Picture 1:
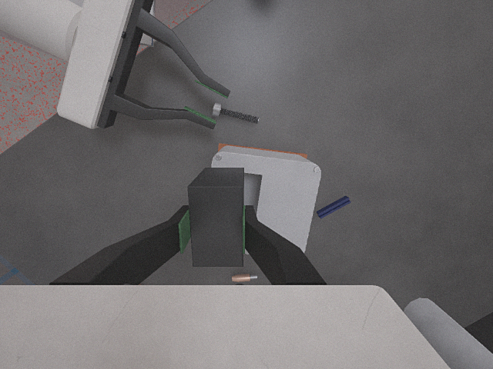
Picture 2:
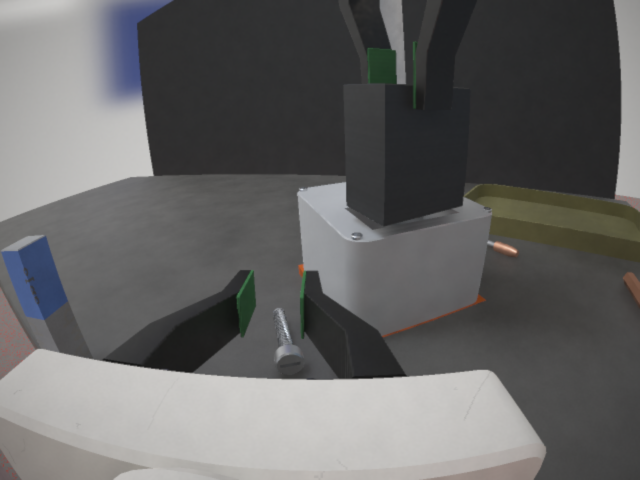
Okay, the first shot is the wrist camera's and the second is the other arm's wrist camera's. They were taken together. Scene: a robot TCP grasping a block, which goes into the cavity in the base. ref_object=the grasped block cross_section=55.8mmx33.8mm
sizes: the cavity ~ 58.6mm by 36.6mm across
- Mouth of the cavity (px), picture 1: [238, 202]
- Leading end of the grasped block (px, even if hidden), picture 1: [225, 197]
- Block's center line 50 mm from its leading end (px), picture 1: [219, 219]
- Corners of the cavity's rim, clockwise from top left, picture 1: [222, 169], [262, 174], [253, 232], [216, 228]
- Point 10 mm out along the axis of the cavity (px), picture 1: [238, 206]
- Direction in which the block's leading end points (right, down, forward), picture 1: [0.00, -0.25, 0.97]
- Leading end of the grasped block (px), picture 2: [406, 206]
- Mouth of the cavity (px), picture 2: [402, 210]
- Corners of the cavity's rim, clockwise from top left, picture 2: [344, 208], [424, 195], [459, 212], [372, 229]
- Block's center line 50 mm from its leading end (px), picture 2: [408, 113]
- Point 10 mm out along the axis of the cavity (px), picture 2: [402, 194]
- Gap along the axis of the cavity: 7.5 mm
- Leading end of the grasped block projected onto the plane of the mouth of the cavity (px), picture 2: [405, 218]
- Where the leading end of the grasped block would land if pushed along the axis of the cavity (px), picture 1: [226, 195]
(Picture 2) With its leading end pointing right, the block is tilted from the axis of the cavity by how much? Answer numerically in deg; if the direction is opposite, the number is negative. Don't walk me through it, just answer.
-1
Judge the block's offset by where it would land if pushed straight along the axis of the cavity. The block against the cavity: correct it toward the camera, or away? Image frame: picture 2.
away
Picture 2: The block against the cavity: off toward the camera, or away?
toward the camera
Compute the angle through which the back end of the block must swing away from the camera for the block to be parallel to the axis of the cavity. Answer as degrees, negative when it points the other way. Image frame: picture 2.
0
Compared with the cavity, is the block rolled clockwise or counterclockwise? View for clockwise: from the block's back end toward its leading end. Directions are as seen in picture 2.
Counterclockwise
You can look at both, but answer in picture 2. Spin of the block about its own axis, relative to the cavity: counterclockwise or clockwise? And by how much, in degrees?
Counterclockwise, 7°
